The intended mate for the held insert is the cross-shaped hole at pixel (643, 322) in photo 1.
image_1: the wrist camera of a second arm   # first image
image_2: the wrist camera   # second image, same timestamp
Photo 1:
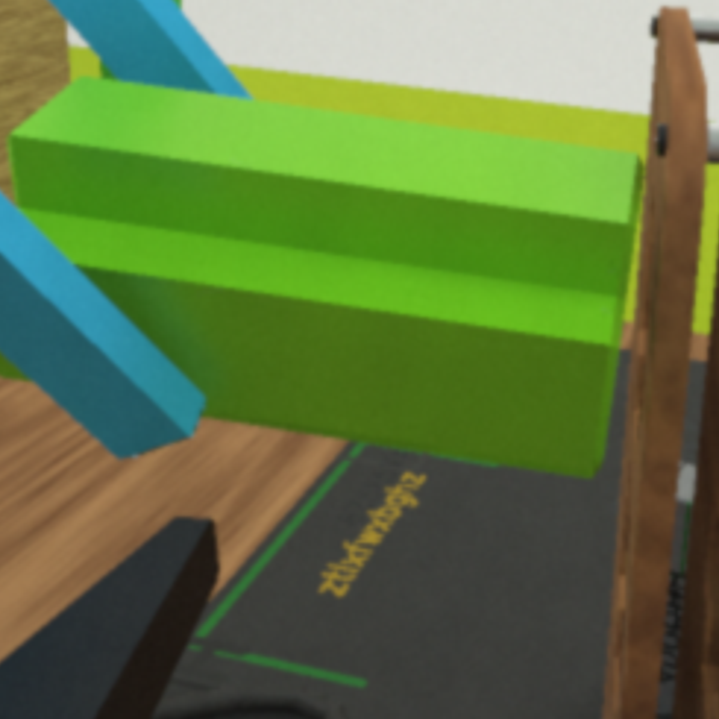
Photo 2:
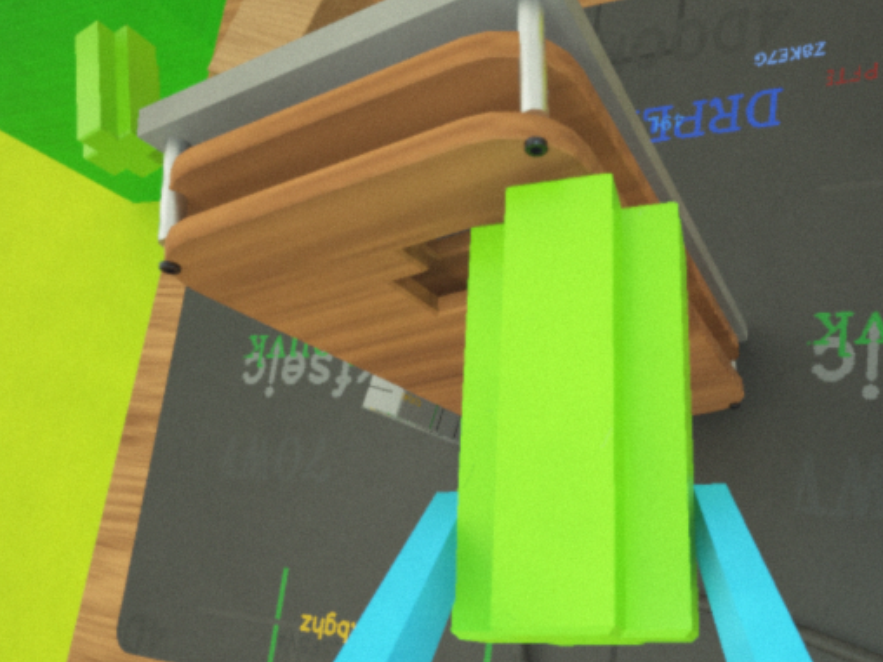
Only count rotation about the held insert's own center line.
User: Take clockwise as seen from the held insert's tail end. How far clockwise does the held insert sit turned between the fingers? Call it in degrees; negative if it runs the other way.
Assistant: -10

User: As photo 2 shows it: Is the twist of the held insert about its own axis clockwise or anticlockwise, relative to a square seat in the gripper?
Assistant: anticlockwise

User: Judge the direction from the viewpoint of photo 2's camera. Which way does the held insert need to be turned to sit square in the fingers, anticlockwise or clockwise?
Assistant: clockwise

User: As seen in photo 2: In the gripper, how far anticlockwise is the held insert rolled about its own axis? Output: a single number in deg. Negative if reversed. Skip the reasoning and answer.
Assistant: 10
